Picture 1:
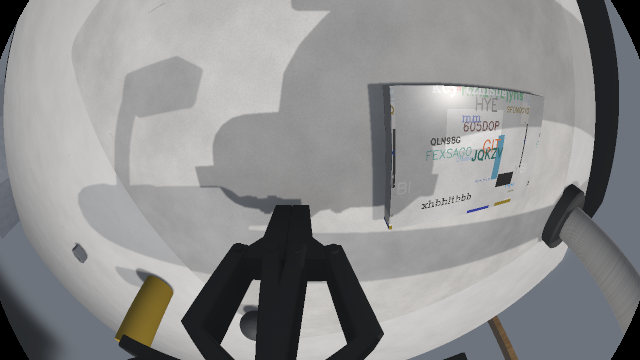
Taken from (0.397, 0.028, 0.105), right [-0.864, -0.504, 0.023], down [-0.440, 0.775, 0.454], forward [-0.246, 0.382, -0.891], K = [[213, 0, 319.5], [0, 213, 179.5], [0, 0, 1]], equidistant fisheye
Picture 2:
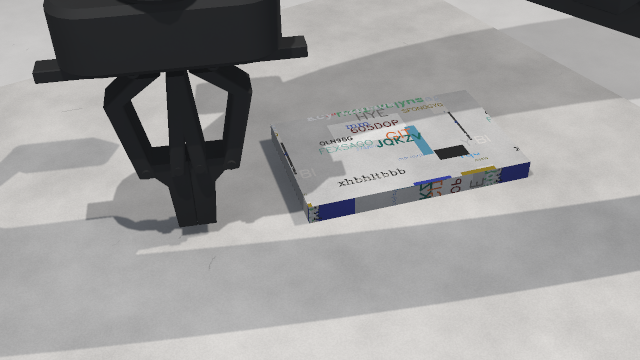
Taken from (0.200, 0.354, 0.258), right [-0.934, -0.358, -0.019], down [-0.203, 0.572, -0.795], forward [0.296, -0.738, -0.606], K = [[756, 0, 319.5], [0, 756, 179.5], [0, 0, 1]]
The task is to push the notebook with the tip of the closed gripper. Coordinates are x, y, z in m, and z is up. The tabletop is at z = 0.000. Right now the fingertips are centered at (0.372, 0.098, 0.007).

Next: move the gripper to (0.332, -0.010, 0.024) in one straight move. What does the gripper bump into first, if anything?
Nothing
